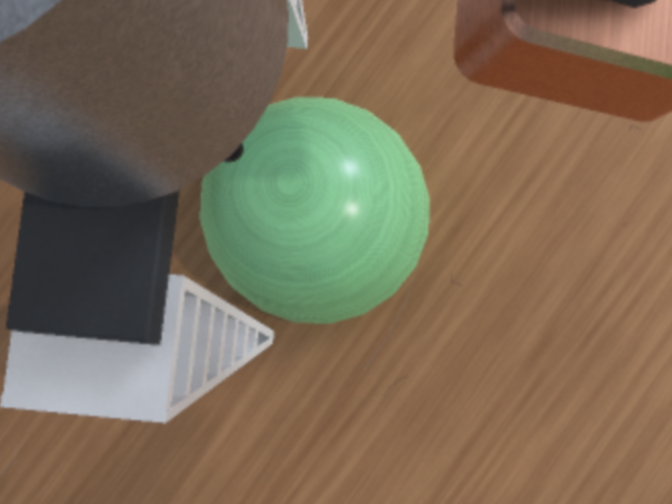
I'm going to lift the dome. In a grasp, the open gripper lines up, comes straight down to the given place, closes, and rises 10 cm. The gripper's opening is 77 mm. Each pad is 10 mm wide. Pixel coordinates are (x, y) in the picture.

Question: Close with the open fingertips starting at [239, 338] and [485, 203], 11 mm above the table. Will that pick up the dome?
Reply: No.
